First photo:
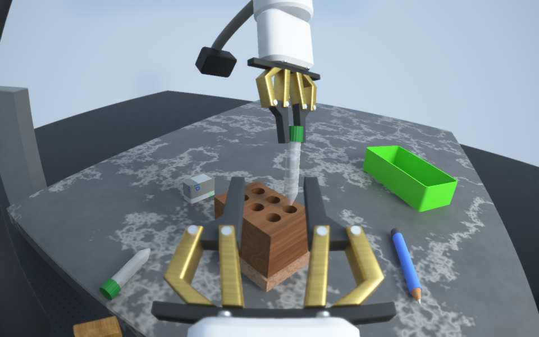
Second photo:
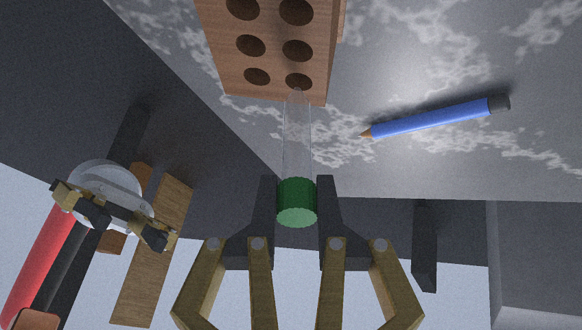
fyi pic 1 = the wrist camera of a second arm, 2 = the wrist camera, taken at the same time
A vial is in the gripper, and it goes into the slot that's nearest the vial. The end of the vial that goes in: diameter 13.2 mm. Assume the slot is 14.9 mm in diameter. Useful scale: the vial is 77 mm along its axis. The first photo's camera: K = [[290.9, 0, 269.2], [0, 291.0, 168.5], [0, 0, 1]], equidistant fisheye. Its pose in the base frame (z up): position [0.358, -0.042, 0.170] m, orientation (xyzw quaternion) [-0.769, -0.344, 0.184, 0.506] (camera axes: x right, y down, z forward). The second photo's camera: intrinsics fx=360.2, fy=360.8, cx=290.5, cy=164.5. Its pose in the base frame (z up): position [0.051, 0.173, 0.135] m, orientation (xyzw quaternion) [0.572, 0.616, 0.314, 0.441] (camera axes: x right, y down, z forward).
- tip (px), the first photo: [289, 205]
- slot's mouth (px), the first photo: [289, 209]
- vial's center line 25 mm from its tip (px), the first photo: [291, 180]
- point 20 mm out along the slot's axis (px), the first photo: [291, 191]
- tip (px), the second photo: [297, 89]
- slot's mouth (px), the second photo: [298, 82]
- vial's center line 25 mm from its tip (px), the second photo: [297, 123]
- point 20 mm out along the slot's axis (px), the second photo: [291, 113]
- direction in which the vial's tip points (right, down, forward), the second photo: [0.01, -0.79, 0.61]
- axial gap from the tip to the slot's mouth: 4.6 mm
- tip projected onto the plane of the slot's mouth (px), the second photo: [298, 82]
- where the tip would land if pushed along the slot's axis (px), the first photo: [289, 209]
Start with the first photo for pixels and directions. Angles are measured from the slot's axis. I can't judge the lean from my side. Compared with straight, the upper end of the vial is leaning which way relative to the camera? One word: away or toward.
away
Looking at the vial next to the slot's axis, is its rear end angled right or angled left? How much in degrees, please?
3° left
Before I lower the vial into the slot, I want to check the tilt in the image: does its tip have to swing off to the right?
No
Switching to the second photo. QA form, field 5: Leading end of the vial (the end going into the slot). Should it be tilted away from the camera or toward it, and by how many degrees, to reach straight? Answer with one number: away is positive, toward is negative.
-14°
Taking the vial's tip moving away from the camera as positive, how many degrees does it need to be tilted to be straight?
-14°
